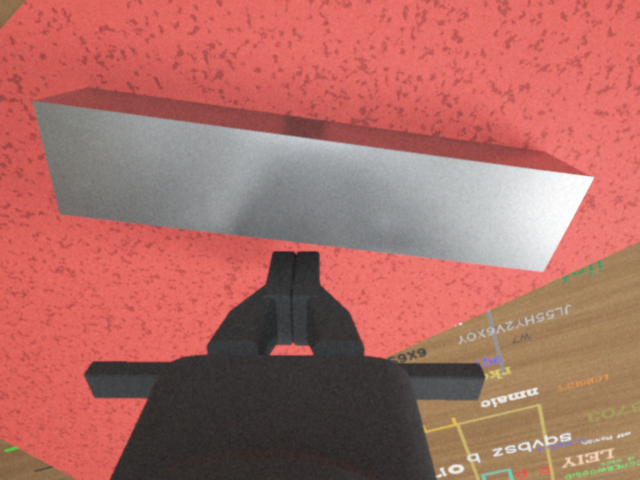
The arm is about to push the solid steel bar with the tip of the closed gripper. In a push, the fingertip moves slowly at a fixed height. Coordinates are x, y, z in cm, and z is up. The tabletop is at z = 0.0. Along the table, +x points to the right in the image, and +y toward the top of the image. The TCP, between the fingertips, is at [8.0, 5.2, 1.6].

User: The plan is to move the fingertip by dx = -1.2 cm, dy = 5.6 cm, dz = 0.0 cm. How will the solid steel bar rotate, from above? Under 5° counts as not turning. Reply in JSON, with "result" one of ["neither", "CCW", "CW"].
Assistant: {"result": "CW"}
